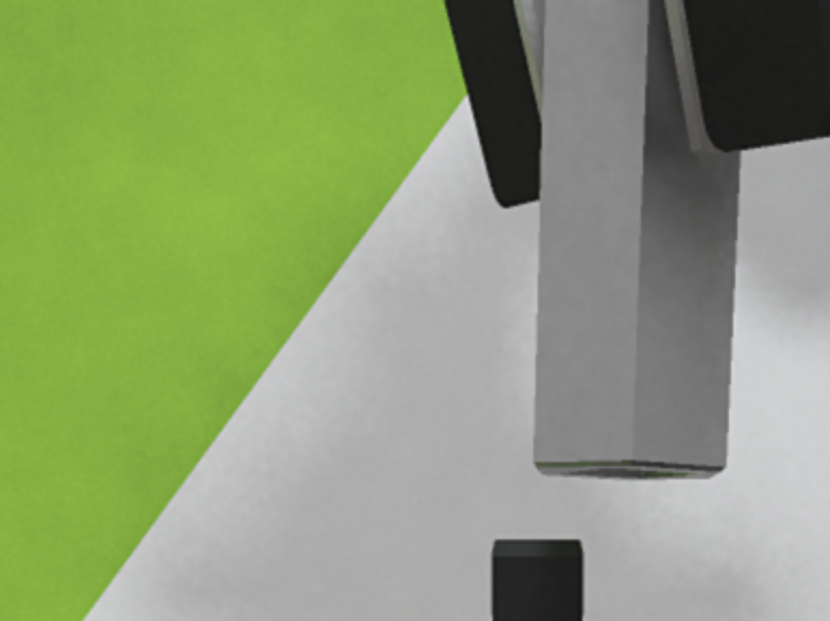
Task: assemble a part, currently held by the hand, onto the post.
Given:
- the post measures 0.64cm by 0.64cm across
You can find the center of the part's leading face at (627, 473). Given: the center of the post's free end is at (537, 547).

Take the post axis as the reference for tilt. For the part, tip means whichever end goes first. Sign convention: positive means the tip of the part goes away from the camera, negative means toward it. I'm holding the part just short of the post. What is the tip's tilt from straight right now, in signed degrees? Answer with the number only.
-11.1
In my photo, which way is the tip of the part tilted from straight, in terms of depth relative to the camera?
Toward the camera
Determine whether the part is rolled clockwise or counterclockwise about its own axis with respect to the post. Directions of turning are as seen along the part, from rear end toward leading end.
counterclockwise
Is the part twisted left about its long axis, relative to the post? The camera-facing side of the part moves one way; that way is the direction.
no
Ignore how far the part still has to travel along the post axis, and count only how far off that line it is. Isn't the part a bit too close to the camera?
Yes
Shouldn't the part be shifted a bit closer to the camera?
No
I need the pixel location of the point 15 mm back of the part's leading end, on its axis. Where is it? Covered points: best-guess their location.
(635, 232)
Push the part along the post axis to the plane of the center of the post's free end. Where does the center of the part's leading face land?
(624, 562)
